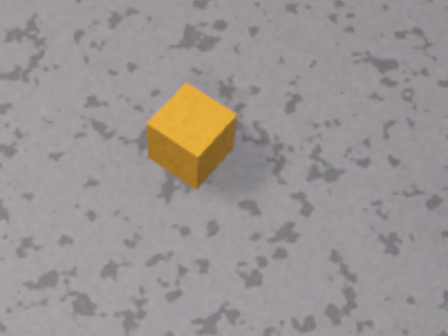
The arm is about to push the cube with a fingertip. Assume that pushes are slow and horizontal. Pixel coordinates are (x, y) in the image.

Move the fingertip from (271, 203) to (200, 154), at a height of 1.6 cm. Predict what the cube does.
It slides, and turns clockwise by about 15° (seen from above).
